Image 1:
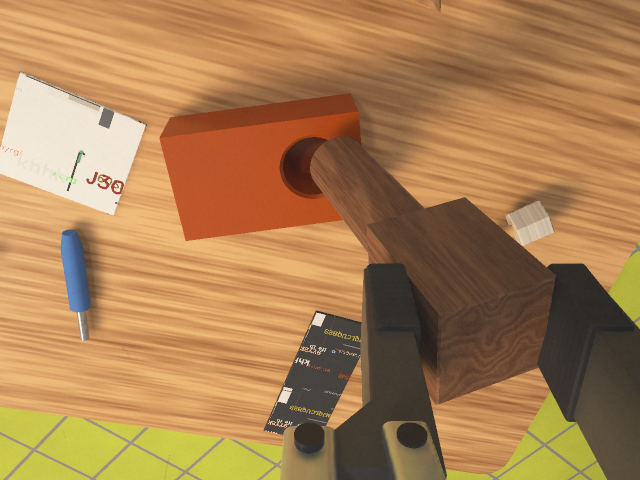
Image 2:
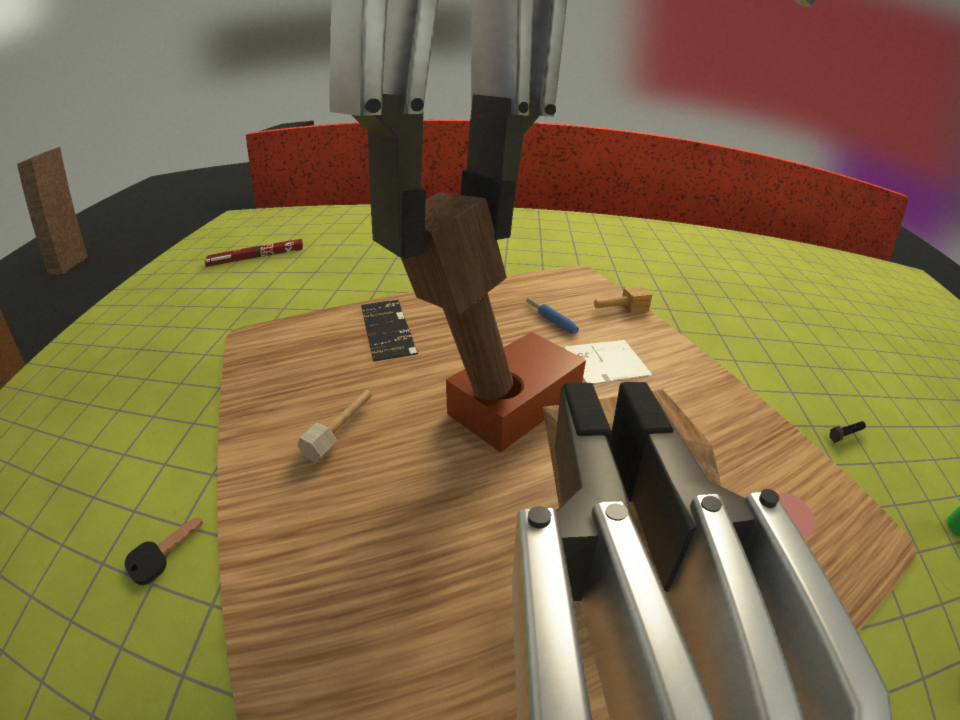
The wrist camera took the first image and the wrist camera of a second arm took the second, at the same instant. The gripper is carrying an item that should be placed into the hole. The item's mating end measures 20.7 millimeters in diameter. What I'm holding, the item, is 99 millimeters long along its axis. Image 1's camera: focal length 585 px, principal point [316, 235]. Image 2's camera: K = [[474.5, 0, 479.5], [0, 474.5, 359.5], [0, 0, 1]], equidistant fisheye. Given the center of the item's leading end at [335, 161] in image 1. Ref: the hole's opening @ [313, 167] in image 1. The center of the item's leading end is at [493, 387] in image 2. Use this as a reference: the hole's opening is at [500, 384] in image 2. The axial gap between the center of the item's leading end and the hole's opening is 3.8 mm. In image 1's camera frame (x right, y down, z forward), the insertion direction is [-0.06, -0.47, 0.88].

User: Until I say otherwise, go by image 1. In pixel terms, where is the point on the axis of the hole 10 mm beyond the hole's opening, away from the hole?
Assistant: [315, 178]

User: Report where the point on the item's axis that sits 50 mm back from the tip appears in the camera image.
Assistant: [397, 232]

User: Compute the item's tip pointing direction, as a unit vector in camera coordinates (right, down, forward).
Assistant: [-0.33, -0.51, 0.79]

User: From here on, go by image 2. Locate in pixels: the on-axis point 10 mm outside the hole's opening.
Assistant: [501, 368]

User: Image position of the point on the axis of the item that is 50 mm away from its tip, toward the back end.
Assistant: [467, 309]

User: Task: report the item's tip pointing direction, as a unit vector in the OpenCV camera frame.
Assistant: [0.25, 0.73, 0.64]

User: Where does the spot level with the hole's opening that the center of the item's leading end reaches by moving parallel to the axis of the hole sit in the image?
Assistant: [493, 393]

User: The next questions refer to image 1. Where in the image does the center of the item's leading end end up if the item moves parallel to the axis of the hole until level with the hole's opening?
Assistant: [334, 157]

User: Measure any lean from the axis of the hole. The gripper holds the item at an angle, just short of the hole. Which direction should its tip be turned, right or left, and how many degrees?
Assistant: Right, 15 degrees

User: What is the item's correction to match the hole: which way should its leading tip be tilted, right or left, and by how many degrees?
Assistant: Right, 15 degrees

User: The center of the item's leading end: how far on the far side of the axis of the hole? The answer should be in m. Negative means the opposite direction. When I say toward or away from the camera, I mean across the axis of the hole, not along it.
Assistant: -0.0021

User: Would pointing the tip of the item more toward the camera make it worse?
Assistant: Yes

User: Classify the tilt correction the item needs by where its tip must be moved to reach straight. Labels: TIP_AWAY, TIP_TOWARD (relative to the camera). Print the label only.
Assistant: TIP_AWAY

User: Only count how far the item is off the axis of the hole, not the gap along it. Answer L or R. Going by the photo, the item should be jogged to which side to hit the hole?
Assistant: L

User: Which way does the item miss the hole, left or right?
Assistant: right
